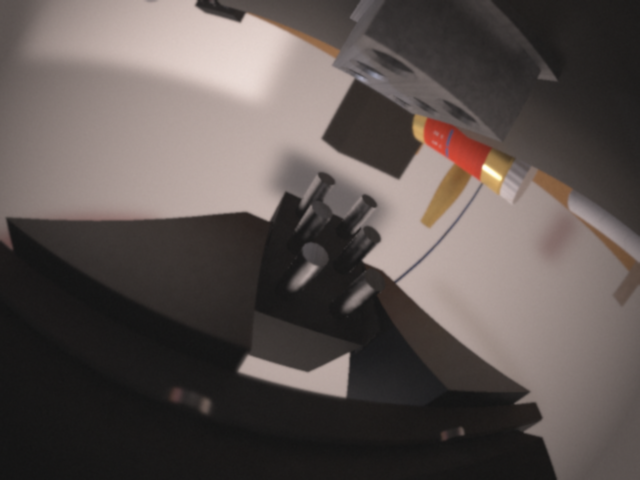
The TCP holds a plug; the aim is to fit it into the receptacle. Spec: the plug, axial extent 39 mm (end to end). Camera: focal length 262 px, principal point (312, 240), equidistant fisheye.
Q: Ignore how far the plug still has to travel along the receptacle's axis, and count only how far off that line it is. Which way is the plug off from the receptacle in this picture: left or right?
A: right
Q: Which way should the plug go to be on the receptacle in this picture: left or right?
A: left
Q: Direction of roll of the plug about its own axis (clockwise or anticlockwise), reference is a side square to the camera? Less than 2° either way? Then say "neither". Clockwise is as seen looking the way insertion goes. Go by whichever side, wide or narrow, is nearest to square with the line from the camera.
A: Clockwise
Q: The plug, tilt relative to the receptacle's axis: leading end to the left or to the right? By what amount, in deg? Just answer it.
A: 5° right
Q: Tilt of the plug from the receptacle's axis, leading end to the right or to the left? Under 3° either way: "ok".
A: Right
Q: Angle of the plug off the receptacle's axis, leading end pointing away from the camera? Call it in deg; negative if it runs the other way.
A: -14
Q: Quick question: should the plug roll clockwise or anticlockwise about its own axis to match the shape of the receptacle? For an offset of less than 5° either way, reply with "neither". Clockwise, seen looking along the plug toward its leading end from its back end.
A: neither
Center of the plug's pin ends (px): (348, 222)
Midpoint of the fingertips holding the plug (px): (311, 254)
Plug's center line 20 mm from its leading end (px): (305, 273)
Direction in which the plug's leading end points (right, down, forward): [0.45, -0.60, -0.66]
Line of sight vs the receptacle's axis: 79°
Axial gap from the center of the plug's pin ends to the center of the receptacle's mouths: 27 mm
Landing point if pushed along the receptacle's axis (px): (421, 104)
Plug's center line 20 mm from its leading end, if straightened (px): (305, 289)
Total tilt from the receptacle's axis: 15°
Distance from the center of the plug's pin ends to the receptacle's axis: 5 mm
